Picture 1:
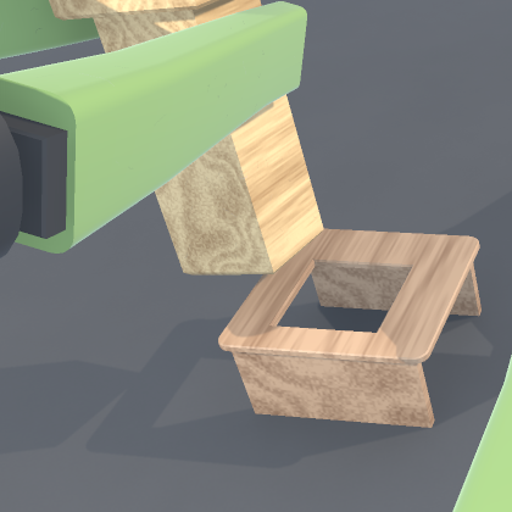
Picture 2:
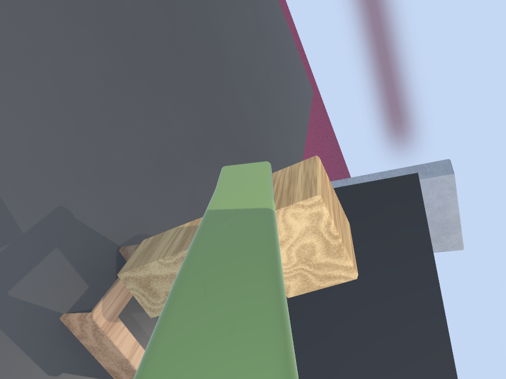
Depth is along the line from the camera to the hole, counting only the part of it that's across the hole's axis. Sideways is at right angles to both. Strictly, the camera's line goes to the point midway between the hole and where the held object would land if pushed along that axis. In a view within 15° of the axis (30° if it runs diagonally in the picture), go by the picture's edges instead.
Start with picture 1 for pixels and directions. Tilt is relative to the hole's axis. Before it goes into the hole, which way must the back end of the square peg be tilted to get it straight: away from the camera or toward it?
The back end must be tilted 12° toward the camera.
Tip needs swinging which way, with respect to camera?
Away from the camera.
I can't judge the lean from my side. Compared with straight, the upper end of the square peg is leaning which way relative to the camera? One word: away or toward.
away
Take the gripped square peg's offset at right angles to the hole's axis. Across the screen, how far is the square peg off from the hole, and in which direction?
20 mm to the left
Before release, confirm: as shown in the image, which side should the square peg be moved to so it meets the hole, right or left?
Right
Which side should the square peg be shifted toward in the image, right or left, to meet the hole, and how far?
Right, 20 mm
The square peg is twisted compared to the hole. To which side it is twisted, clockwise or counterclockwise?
Clockwise
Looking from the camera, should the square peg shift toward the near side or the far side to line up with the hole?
Near side
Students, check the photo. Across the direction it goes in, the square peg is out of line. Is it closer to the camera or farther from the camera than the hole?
Farther
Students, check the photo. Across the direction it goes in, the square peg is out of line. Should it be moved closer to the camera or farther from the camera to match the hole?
Closer
